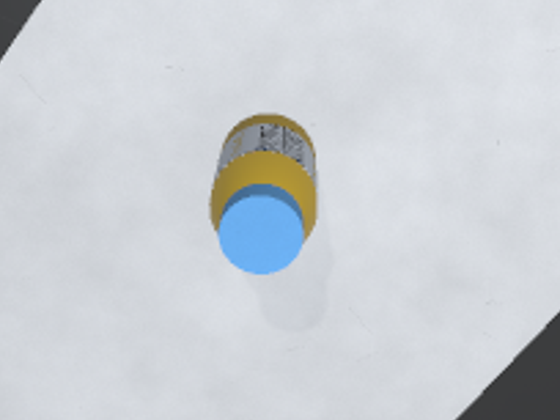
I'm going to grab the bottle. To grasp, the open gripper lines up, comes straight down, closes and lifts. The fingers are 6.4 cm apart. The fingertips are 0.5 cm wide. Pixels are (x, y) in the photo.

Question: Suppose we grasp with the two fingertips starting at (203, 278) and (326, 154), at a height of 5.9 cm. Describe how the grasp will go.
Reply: It's held firmly, and lifts cleanly.
